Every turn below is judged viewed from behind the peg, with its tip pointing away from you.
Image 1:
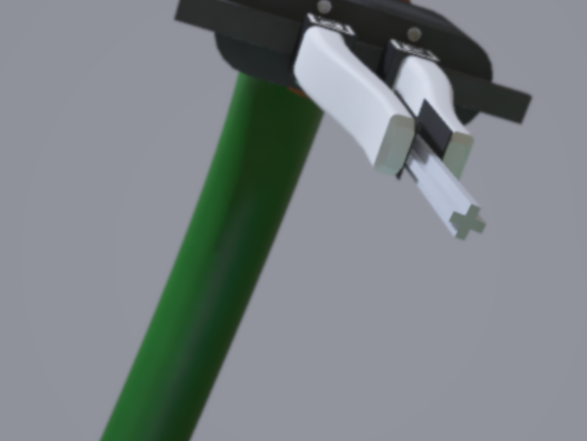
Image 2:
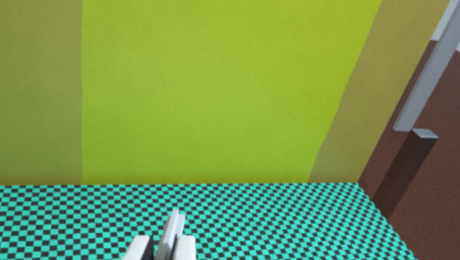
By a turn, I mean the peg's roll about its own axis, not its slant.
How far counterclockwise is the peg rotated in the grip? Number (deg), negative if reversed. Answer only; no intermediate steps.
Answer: 6

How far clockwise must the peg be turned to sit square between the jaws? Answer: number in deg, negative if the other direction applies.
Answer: 6
